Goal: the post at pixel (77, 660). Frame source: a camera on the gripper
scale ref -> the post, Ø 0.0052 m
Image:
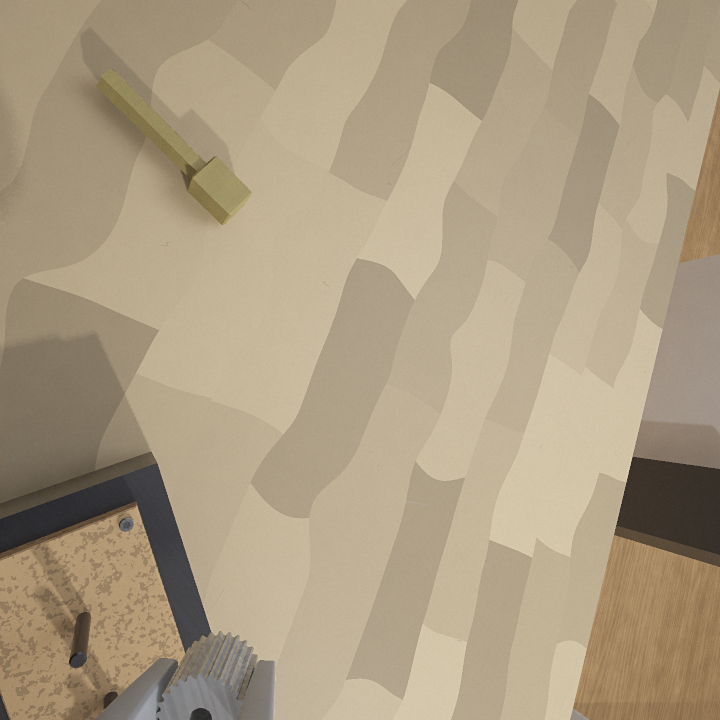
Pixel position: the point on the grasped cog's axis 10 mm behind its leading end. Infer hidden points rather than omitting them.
[211, 693]
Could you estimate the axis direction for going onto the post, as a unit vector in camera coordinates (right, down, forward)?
[-0.46, 0.05, 0.89]
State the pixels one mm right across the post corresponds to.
3.7
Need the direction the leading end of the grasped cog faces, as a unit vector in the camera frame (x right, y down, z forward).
[-0.01, -0.02, 1.00]
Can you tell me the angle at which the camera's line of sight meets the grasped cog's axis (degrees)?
37
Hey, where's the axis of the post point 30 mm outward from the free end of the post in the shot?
[69, 717]
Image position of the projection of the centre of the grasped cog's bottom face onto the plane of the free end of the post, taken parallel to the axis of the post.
[205, 626]
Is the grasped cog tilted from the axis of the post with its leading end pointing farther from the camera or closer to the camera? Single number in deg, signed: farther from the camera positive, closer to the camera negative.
-1
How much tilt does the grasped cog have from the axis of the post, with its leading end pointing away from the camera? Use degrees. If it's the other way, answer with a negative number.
-1
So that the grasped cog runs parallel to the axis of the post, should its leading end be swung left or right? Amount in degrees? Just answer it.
27° left
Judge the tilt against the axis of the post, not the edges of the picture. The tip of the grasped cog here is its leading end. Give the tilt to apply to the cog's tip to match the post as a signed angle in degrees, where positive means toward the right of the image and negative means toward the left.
-27°
